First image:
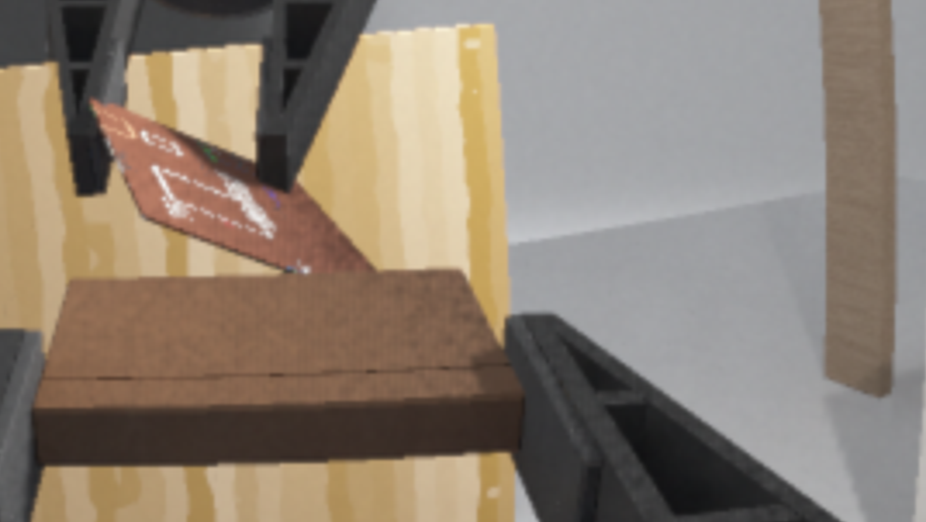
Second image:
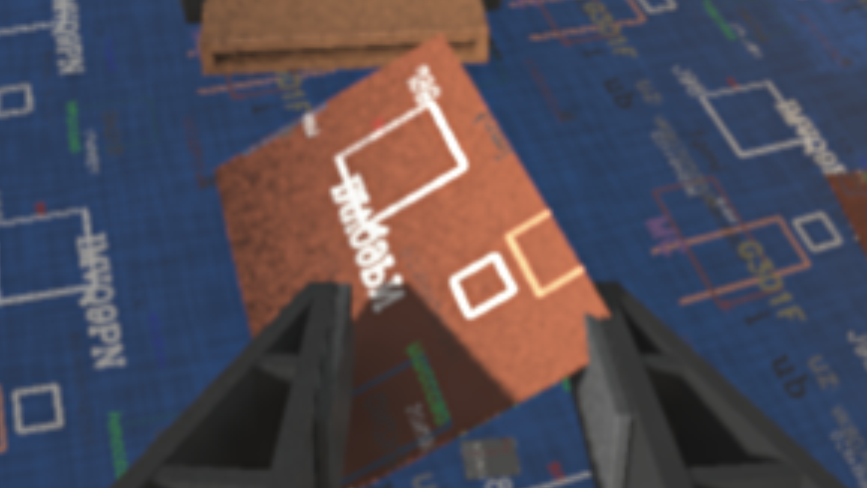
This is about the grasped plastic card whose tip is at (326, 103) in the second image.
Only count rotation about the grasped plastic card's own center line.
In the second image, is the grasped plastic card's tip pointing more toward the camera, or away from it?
away
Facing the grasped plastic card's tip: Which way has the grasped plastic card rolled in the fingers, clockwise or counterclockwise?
clockwise
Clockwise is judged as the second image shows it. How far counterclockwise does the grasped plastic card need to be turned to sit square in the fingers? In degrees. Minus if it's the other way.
-27
